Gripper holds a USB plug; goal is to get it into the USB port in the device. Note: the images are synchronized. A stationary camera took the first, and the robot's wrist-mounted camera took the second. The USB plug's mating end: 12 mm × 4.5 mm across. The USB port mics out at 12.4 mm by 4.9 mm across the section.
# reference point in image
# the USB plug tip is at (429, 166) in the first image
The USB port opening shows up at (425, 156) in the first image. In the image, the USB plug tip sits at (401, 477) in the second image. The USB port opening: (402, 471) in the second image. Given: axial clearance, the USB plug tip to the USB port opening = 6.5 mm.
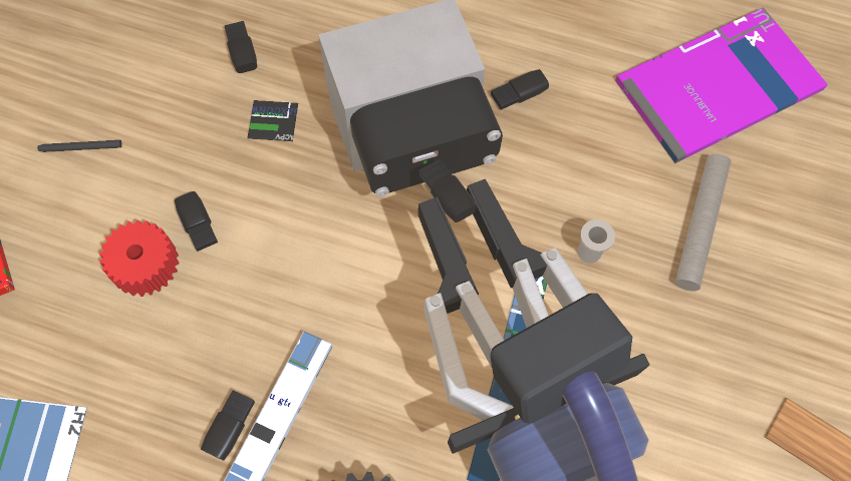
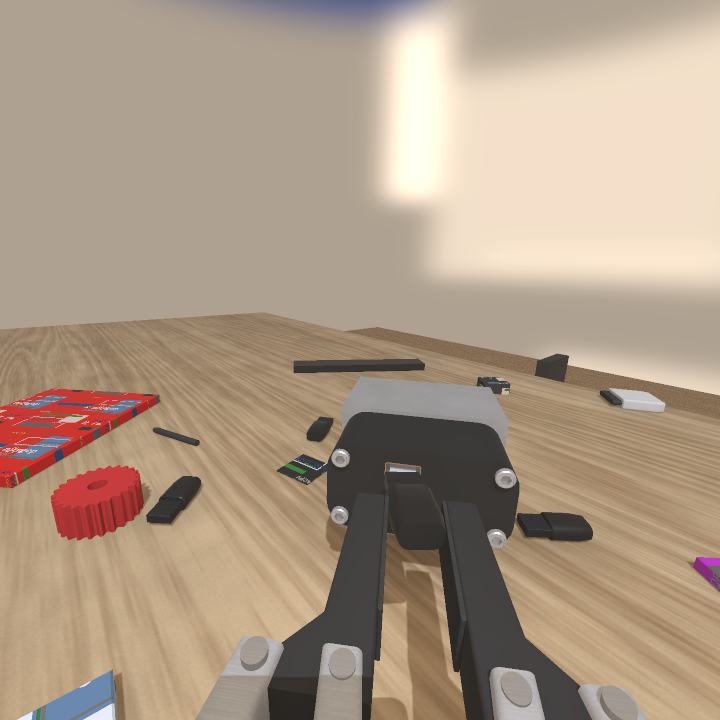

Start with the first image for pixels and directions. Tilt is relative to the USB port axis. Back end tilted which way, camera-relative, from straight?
Toward the camera.
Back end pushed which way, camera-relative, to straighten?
Away from the camera.
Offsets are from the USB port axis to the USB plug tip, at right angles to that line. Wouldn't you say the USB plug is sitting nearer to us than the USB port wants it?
Yes
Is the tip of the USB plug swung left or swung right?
It's swung left.
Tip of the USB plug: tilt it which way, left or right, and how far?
14° to the right
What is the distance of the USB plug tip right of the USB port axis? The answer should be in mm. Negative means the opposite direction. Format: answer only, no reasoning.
0
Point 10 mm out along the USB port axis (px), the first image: (431, 174)
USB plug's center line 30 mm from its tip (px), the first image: (463, 211)
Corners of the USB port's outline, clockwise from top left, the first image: (413, 157), (437, 150), (437, 155), (413, 162)
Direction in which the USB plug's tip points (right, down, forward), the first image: [-0.52, -0.74, 0.42]
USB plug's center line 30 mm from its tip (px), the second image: (420, 532)
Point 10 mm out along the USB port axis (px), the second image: (400, 487)
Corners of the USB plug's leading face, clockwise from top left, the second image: (384, 471), (419, 471), (418, 483), (384, 483)
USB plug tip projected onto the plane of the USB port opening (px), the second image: (403, 467)
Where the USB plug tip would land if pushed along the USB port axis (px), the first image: (425, 155)
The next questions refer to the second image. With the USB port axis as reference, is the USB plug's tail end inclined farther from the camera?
No
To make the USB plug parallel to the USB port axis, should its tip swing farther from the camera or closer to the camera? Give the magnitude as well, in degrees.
Closer, 7°
